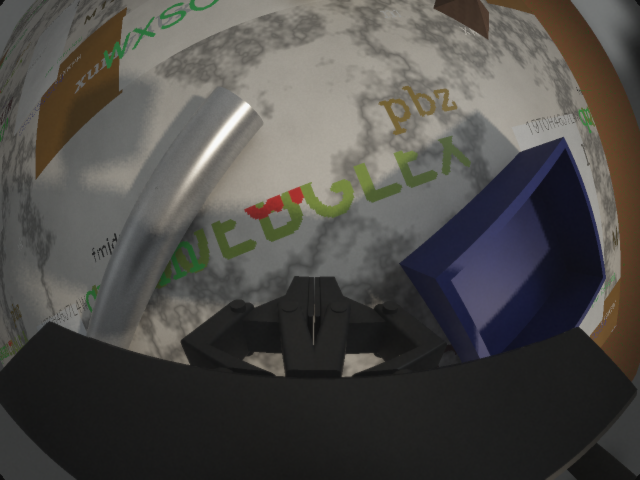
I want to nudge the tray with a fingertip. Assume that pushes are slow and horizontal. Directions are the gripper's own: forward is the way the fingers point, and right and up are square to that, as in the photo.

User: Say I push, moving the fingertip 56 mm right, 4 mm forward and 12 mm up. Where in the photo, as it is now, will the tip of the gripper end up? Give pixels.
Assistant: (450, 258)

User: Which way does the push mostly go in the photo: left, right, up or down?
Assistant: right

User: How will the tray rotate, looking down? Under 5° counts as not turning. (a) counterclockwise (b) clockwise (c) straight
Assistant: b
